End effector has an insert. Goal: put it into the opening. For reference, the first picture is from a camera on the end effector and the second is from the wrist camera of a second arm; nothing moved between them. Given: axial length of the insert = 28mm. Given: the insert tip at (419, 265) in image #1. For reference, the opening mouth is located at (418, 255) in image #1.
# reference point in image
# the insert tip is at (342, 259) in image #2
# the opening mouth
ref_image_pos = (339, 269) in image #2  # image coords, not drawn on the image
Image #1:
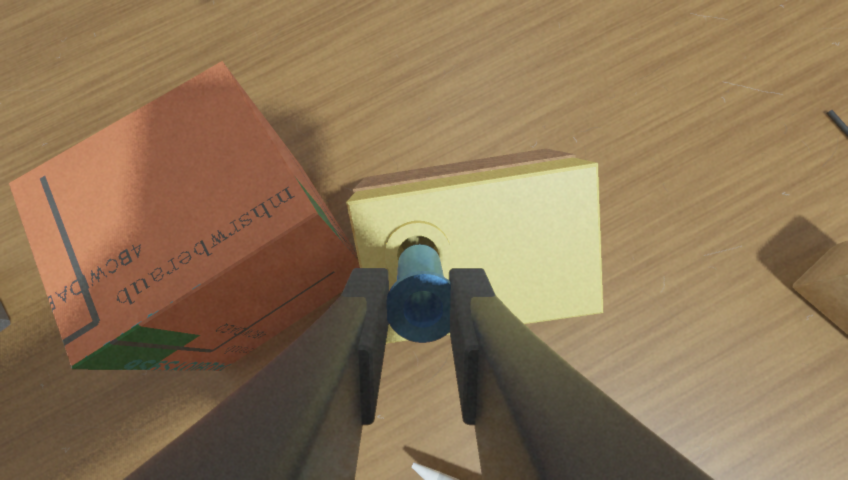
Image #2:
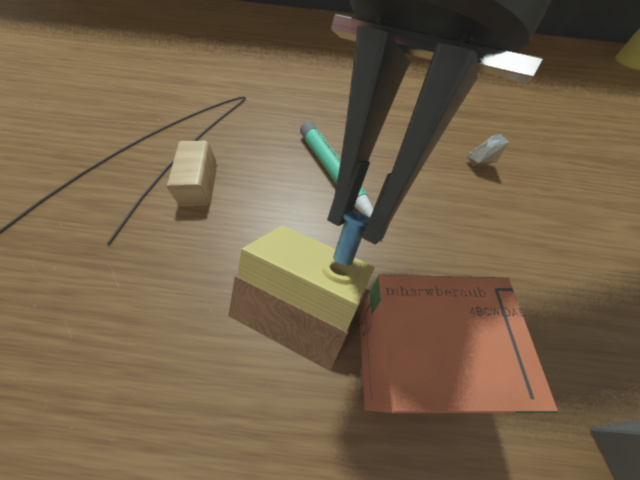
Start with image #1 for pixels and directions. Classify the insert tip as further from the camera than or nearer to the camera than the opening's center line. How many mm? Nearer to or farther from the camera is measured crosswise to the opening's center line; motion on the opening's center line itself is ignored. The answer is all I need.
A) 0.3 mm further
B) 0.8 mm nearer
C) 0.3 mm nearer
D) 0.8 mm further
D
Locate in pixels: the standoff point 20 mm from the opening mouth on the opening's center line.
(417, 279)
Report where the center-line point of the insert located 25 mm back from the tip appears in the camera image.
(422, 303)
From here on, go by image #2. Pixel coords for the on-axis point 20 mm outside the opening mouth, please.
(350, 241)
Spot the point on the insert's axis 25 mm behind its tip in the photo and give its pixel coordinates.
(356, 221)
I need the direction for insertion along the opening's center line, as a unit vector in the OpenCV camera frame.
[-0.29, 0.85, 0.45]
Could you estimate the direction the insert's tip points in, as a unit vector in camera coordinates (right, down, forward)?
[-0.27, 0.86, 0.43]
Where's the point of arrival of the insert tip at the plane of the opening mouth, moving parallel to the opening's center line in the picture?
(339, 268)
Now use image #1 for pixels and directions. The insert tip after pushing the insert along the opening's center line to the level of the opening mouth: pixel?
(419, 258)
